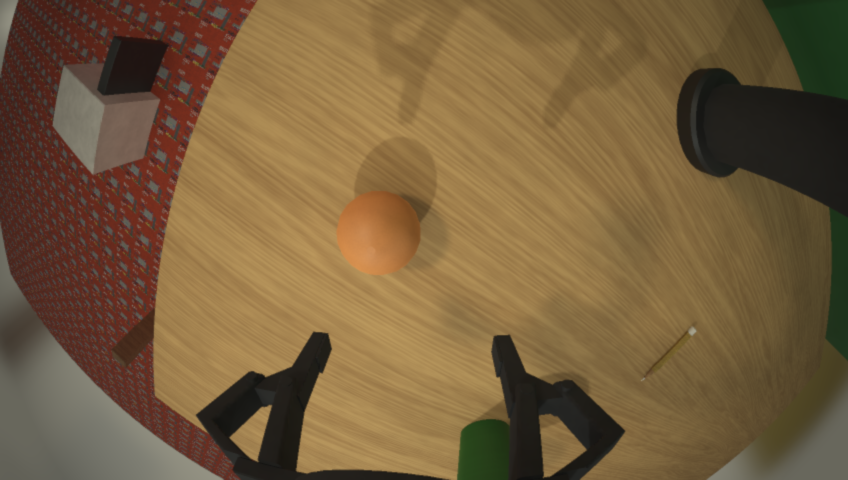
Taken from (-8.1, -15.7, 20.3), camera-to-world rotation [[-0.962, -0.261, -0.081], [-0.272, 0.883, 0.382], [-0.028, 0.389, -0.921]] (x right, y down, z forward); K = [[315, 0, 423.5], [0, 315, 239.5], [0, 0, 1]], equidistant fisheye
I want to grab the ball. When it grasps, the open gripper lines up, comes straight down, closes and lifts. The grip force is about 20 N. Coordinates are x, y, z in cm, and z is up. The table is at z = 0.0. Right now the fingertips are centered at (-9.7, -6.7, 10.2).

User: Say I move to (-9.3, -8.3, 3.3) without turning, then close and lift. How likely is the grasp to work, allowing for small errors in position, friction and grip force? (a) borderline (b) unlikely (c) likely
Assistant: b

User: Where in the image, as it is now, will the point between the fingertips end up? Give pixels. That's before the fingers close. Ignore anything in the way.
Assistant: (417, 243)

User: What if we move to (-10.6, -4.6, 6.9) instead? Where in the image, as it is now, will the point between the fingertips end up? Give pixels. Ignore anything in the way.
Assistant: (419, 335)

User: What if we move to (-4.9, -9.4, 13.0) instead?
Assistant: (273, 300)
